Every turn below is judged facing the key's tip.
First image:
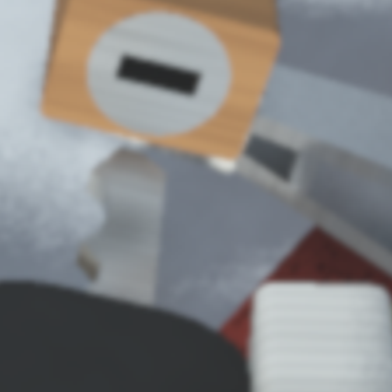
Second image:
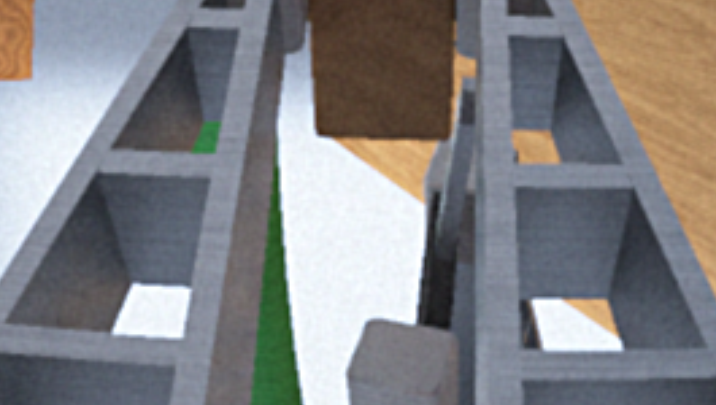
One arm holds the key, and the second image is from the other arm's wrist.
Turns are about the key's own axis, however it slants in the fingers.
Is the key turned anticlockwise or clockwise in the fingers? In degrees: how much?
13° anticlockwise
